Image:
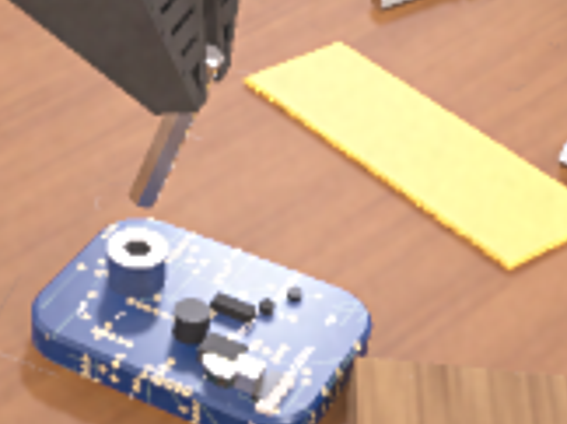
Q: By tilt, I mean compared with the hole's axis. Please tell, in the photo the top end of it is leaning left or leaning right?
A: right

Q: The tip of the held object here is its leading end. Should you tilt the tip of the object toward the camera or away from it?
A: toward

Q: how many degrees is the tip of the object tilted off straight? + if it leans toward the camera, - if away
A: -7.3°
